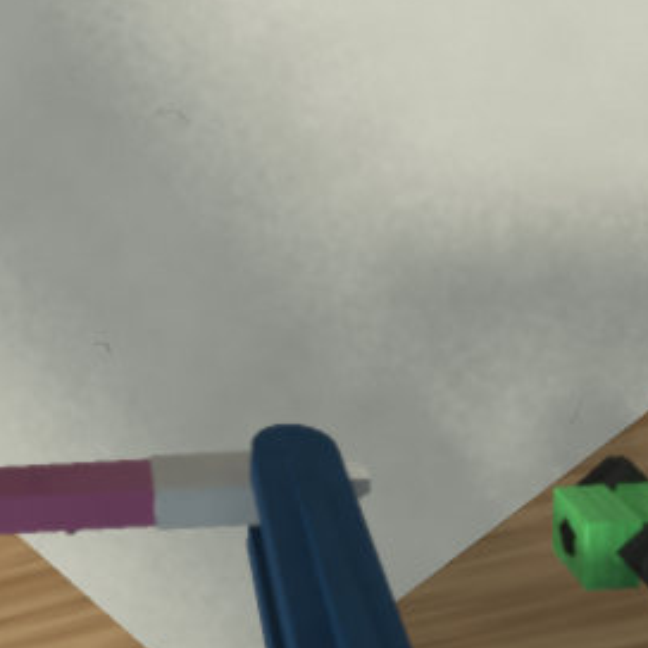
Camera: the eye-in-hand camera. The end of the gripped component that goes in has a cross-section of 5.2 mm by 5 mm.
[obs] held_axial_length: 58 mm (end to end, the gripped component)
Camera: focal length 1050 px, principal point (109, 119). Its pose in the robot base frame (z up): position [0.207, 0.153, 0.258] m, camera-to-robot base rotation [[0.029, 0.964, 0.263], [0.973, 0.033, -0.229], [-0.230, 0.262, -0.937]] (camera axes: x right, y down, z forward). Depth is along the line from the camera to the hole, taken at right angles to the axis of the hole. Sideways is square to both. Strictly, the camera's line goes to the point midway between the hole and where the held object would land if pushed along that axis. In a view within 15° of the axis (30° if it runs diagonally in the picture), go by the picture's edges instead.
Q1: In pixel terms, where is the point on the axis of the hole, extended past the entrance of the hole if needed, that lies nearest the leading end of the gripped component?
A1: (371, 547)

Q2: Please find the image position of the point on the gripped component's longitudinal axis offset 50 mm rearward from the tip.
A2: (24, 498)

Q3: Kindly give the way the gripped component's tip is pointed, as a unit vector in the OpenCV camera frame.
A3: [1.00, -0.04, 0.02]

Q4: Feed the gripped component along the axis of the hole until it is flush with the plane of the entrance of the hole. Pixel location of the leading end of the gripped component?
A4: (563, 471)

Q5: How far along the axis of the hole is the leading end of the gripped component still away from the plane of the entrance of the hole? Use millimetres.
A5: 28.8 mm

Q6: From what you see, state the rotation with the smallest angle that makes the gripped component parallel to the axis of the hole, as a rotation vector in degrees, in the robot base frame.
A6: [0, 0, 0]

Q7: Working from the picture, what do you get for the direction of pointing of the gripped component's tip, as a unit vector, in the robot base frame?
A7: [-0.01, 0.96, -0.26]

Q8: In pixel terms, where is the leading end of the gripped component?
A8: (368, 480)

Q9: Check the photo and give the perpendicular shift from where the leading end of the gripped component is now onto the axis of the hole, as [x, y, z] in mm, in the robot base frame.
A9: [9.1, 0.8, 2.9]

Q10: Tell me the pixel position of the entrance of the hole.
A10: (567, 537)

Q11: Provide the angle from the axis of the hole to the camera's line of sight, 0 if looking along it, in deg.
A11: 67.3°

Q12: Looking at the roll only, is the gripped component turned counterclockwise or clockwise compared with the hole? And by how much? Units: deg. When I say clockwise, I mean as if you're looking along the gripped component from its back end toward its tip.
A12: Can't tell exactly from this view: somewhere between 8.0° clockwise and 21.0° counterclockwise. A closer look or another angle would help.

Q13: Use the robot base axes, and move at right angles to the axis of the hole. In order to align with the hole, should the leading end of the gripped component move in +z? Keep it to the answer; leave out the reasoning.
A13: yes

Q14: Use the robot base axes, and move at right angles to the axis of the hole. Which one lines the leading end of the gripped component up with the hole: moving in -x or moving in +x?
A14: +x
